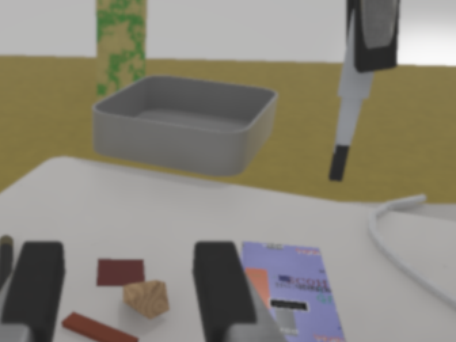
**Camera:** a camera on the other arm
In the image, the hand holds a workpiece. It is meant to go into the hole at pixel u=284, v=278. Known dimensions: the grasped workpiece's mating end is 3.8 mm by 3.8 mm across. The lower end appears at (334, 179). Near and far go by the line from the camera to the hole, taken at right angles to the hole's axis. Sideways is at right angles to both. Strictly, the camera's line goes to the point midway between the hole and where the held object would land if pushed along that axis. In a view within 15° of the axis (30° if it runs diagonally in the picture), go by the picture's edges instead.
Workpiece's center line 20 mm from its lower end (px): (348, 115)
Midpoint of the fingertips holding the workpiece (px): (369, 60)
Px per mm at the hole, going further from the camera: 1.4
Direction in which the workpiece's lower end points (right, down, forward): [-0.05, 0.90, 0.43]
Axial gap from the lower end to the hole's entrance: 41.2 mm
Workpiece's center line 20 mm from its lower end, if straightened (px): (349, 117)
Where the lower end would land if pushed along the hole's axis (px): (309, 286)
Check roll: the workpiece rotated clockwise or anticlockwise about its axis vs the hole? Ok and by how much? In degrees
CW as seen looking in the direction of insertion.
Hard to tell from this view: somewhere between 43 degrees clockwise and 7 degrees anticlockwise. A closer look or another angle would help.
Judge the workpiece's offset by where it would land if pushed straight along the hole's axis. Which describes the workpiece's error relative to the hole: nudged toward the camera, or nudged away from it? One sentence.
It's nudged toward the camera.
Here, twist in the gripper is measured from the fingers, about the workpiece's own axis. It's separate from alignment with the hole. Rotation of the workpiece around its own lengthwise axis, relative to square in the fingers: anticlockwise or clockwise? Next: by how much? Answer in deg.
Unclear from this view: somewhere between 42 degrees clockwise and 8 degrees anticlockwise. I'd look again from closer, or from another side.
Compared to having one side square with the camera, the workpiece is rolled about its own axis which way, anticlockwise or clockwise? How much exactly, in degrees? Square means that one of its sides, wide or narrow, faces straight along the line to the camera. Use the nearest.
Hard to tell from this view: somewhere between 10 degrees clockwise and 40 degrees anticlockwise. I'd look again from closer, or from another side.
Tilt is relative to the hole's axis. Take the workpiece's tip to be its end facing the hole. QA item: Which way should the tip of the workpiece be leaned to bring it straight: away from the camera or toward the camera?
The tip should be leaned 7° away from the camera.
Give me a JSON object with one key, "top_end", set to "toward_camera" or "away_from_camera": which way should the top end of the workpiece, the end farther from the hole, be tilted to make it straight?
{"top_end": "toward_camera"}
